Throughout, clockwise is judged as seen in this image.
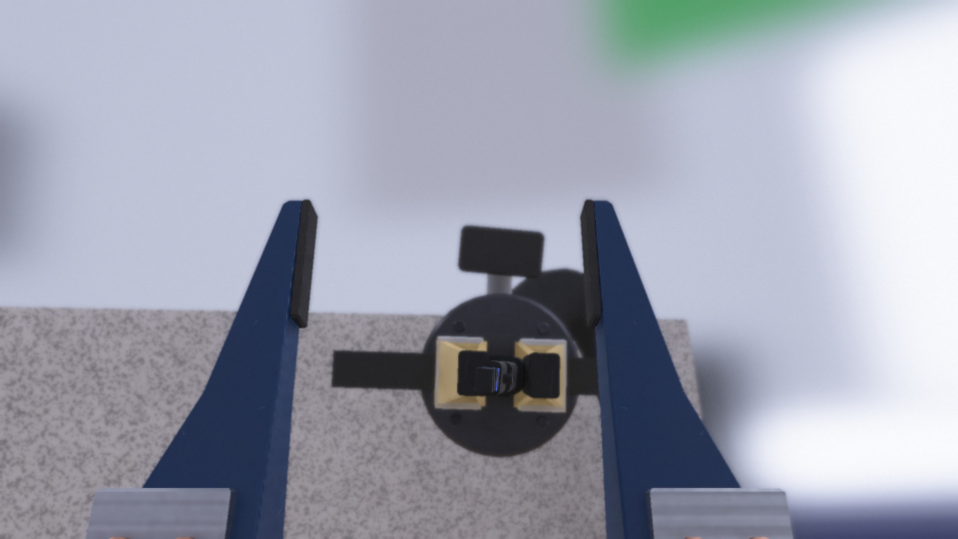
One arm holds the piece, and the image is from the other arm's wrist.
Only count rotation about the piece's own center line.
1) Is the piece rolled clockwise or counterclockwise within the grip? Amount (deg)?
4° clockwise
